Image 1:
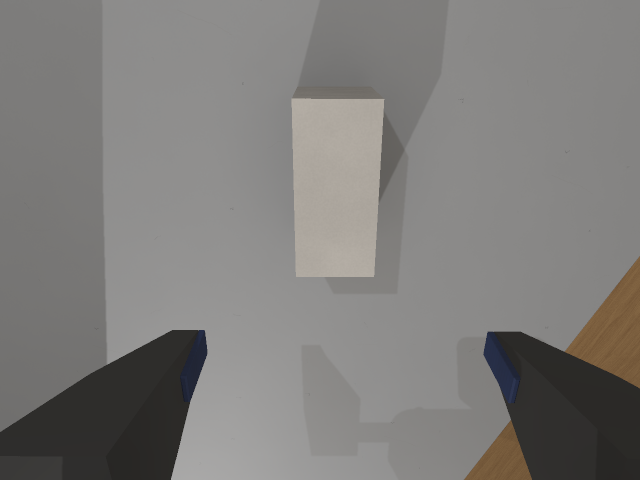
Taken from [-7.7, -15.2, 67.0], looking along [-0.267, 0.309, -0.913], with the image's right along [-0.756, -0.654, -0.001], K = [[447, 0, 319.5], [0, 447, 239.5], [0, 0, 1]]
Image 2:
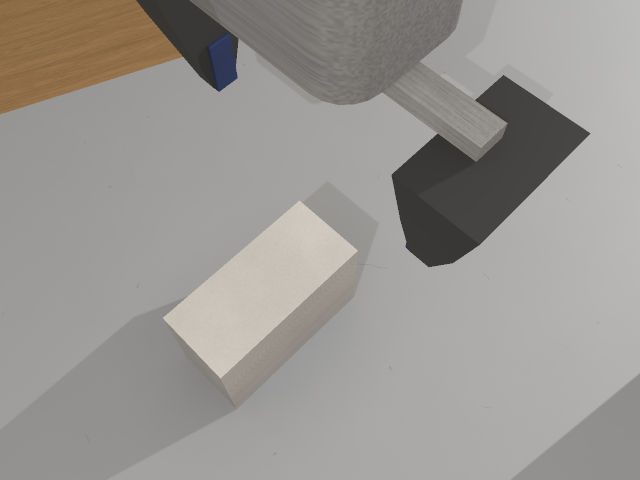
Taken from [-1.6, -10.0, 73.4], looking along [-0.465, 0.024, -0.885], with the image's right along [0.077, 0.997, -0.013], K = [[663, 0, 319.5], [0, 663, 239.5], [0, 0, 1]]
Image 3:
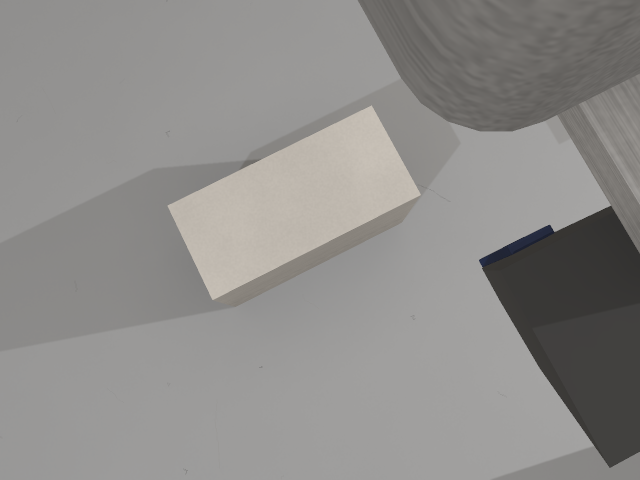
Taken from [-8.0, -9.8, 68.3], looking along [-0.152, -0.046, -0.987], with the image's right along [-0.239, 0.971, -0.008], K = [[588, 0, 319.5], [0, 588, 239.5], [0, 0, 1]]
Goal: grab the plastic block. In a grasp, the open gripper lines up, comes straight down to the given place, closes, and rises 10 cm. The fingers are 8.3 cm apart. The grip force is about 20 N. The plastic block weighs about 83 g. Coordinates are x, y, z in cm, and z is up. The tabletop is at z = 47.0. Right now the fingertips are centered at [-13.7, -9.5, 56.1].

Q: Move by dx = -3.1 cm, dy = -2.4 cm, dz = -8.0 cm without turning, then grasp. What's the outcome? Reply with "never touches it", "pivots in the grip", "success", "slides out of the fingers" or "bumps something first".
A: bumps something first
